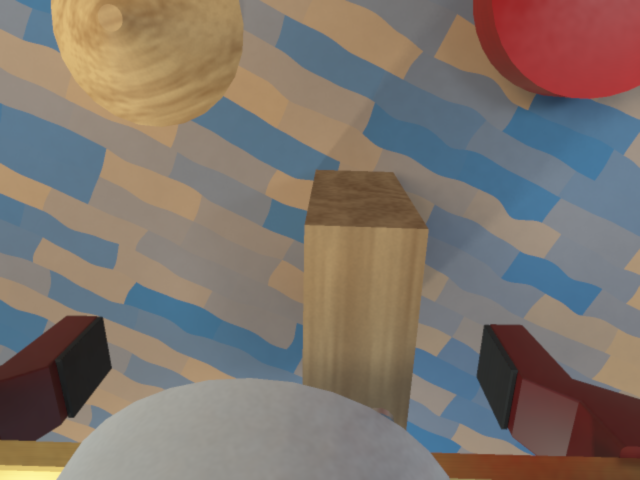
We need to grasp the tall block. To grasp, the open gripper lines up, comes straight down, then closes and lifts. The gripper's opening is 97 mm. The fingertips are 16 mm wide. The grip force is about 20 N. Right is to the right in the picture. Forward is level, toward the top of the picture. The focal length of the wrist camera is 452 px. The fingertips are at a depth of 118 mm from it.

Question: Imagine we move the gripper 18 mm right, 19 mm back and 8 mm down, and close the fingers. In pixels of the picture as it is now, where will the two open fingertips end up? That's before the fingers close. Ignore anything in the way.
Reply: (193, 383) and (527, 391)

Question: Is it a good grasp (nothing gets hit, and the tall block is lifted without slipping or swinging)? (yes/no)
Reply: yes

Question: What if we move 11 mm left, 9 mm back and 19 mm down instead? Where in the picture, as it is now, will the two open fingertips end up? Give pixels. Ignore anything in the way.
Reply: (107, 331) and (420, 338)
